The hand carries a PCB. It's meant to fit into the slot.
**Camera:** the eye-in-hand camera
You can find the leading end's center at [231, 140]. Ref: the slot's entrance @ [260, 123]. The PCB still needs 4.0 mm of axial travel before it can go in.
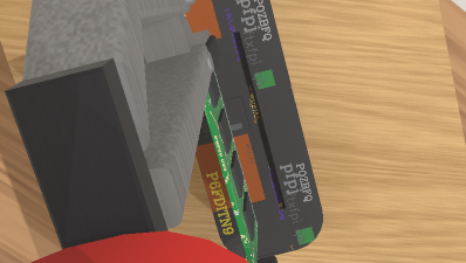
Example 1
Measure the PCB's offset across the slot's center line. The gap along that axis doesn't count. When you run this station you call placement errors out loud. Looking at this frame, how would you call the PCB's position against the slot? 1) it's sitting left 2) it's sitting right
1

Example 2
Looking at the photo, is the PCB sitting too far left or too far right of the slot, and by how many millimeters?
Too far left, 9.2 mm

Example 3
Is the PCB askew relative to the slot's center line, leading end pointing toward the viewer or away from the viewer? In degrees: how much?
1° toward

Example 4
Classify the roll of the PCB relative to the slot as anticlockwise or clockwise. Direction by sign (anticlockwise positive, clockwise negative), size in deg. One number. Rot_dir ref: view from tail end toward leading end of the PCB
0

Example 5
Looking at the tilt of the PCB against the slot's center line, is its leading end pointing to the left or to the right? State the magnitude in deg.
2° right

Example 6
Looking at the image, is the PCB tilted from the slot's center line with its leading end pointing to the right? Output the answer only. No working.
yes

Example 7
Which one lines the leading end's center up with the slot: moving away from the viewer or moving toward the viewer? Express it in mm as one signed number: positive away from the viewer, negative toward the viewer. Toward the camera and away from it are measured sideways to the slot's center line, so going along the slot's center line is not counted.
-4.6

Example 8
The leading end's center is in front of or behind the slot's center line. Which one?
behind
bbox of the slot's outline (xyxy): [233, 34, 284, 207]
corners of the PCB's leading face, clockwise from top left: [204, 53], [209, 52], [257, 222], [252, 223]
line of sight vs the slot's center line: 15°
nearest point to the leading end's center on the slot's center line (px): [260, 127]
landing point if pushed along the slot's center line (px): [232, 137]
